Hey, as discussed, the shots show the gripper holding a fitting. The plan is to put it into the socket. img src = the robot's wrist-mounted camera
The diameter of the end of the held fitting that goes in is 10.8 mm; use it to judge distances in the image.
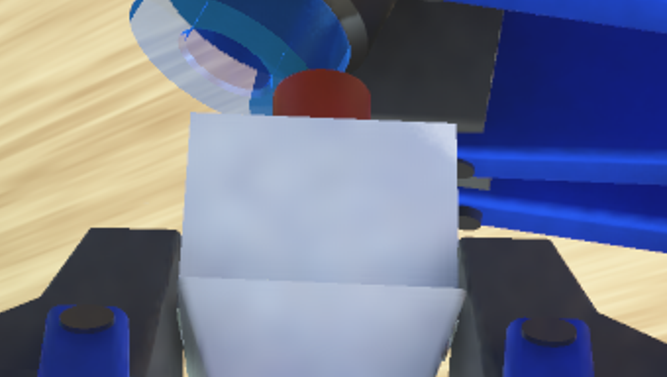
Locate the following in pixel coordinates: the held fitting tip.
(322,94)
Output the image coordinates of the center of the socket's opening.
(225,63)
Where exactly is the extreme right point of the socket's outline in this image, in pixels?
(266,87)
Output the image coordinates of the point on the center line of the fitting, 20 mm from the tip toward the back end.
(317,258)
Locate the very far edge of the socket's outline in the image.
(216,82)
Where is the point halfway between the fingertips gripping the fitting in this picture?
(316,327)
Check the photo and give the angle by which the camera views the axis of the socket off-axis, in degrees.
63
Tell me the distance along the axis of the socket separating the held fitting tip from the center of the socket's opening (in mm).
2.2
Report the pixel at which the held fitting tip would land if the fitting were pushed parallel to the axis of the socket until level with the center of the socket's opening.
(330,78)
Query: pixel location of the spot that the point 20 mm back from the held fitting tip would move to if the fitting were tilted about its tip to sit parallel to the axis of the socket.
(241,242)
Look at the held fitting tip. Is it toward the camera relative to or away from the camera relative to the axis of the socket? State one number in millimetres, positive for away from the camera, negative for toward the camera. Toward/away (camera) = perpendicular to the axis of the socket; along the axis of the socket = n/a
-9.8
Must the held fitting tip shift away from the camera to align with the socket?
yes
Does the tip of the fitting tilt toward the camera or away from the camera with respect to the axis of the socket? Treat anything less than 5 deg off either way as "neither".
away
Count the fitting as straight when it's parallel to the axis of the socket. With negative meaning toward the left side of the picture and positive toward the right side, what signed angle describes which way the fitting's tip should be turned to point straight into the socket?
+23°
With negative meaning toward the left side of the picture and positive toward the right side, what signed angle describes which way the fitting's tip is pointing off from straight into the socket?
-23°
